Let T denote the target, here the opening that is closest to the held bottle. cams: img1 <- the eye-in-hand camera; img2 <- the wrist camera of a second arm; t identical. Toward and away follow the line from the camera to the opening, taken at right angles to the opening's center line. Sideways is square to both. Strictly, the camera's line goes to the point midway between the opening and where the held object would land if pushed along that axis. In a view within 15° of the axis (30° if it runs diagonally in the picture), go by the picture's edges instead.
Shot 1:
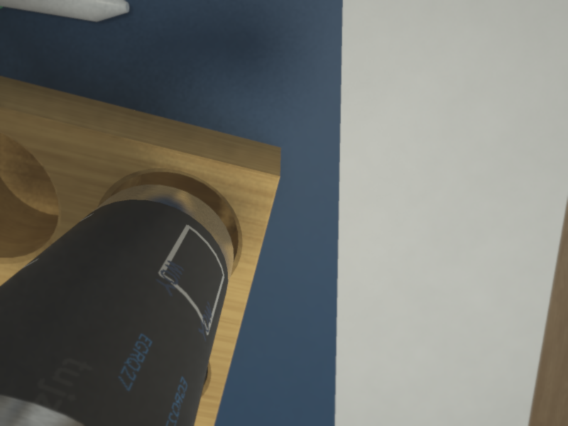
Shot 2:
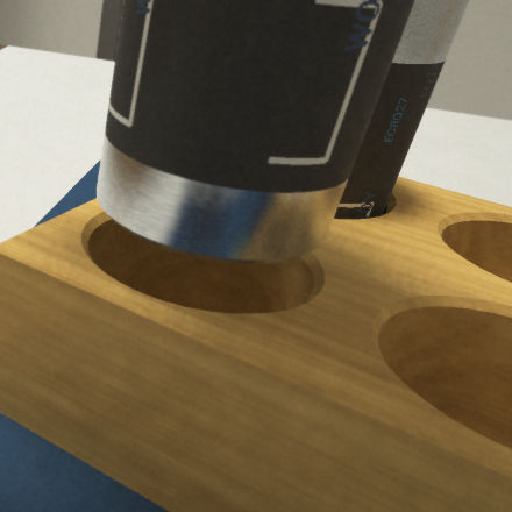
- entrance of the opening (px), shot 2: (200, 249)
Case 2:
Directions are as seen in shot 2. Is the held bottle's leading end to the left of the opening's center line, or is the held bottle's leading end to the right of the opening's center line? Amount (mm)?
0 mm
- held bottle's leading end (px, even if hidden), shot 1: (163, 250)
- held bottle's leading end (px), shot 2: (207, 214)
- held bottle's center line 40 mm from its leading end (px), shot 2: (250, 43)
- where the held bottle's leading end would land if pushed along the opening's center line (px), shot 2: (198, 249)
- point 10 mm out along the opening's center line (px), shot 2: (209, 214)
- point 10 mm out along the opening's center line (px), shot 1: (161, 250)
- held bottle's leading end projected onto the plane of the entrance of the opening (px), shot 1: (170, 239)
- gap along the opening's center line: 10 mm
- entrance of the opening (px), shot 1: (169, 239)
